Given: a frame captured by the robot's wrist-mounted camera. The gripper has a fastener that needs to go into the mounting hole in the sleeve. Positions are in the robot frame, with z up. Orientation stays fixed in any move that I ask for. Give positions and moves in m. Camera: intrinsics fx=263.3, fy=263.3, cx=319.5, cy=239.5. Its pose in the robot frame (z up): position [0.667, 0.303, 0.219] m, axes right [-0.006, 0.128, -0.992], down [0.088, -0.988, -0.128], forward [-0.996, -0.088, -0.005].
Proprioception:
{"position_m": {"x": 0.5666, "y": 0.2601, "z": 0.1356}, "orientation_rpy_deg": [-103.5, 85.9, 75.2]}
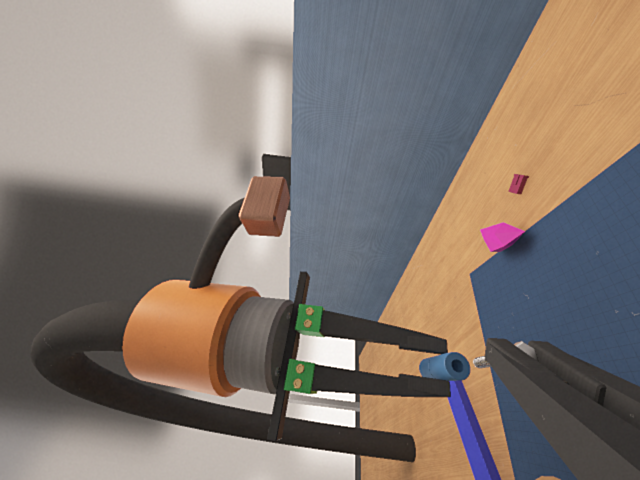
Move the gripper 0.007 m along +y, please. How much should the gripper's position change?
{"x": 0.0000, "y": 0.0070, "z": 0.0000}
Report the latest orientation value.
[-103.5, 85.9, 75.2]
